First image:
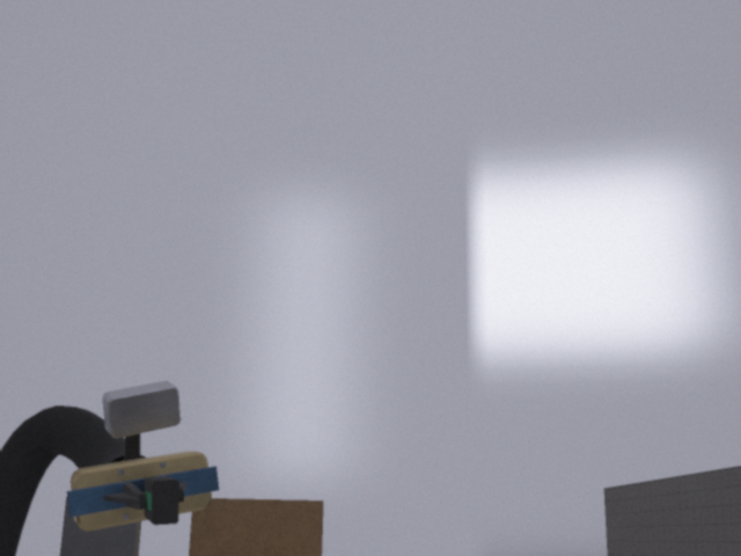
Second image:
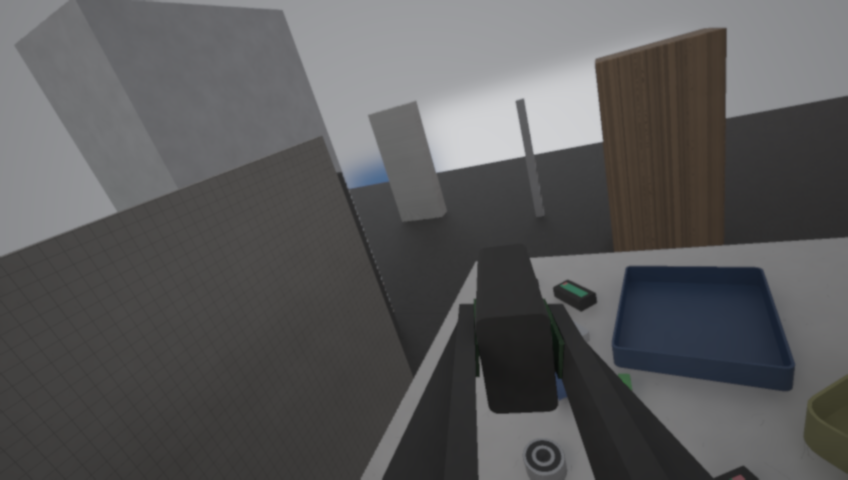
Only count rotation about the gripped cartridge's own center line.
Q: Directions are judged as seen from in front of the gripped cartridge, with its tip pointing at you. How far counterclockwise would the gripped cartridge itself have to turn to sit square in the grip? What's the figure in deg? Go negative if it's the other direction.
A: 7
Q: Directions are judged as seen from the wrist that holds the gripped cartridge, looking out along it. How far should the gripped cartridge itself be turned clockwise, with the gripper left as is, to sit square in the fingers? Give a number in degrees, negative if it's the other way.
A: 7
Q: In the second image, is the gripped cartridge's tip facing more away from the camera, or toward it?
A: away
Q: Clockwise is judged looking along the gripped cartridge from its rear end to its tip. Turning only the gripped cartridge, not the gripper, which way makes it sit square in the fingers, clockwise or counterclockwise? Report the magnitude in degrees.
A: clockwise, 7°
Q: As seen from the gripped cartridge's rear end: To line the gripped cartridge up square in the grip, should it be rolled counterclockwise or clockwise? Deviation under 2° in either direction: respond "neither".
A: clockwise
